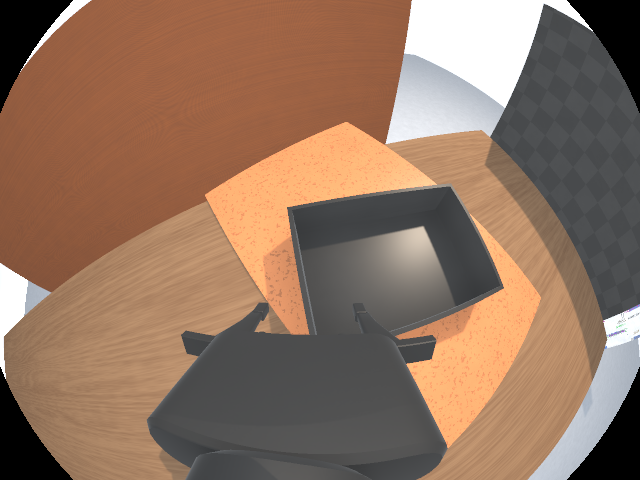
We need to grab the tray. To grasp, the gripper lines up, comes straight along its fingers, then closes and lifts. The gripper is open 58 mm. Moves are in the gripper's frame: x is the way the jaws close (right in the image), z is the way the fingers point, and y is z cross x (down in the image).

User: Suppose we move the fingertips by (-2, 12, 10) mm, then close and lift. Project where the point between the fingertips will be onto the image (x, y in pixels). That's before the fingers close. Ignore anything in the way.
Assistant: (308, 317)

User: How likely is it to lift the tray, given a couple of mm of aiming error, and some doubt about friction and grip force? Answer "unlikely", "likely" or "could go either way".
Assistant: likely

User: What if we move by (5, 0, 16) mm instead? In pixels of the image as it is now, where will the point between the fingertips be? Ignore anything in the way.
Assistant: (317, 299)

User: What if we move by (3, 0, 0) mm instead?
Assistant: (314, 308)

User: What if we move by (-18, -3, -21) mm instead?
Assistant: (277, 318)

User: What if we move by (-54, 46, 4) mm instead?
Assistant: (246, 352)

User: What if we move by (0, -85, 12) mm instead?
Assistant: (309, 183)

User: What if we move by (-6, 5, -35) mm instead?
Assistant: (296, 342)

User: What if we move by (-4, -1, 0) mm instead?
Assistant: (303, 306)
